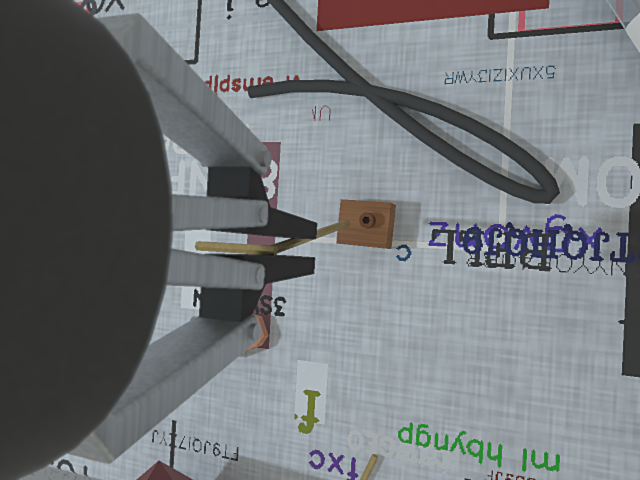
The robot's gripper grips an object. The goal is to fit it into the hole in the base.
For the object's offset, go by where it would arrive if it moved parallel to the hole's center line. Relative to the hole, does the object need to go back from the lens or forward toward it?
Forward toward the lens, 5 mm.

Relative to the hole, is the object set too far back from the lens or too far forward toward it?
Too far back from the lens, 5 mm.

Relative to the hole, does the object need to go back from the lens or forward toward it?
Forward toward the lens, 5 mm.

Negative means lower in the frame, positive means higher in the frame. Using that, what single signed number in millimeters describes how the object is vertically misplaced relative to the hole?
-3 mm

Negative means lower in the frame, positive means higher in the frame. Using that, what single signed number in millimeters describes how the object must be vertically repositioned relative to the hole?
+3 mm

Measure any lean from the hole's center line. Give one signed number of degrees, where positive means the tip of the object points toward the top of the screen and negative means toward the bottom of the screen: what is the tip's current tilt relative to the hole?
10
